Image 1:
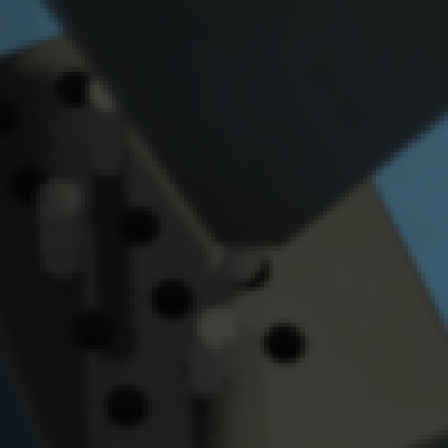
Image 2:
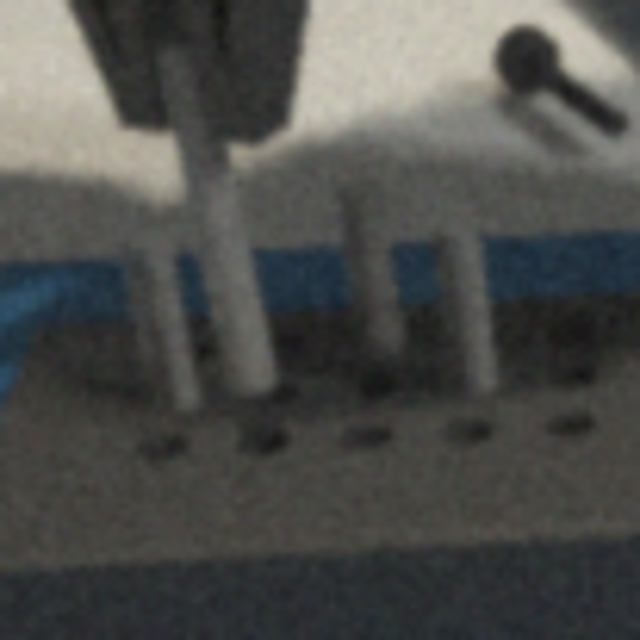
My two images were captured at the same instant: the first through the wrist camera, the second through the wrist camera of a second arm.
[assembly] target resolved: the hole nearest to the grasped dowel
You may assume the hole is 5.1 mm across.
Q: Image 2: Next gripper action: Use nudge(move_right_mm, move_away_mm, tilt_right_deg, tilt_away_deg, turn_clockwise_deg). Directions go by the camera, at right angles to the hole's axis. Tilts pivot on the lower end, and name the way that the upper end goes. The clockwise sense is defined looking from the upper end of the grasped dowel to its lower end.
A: nudge(0.1, -2.1, 2, -1, 0)
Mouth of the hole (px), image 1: (249, 269)
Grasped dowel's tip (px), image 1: (239, 262)
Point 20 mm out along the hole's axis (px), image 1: (270, 201)
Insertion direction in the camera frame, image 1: [-0.05, 0.18, 0.98]
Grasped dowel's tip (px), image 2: (252, 382)
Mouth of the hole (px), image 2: (263, 442)
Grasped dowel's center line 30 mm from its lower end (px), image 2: (185, 71)
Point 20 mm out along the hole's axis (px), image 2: (228, 246)
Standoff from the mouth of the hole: 5.3 mm
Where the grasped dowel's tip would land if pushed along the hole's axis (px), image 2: (261, 432)
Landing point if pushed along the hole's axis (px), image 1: (235, 279)
